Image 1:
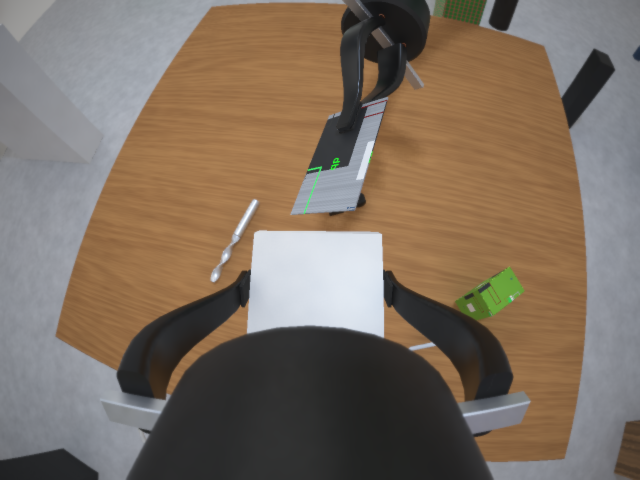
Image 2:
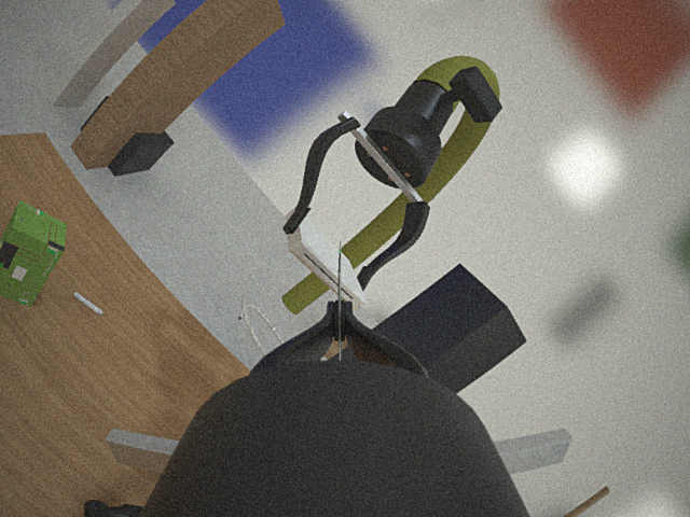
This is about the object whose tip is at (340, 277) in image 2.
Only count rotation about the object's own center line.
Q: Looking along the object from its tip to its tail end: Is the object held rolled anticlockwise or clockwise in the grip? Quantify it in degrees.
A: 0 degrees
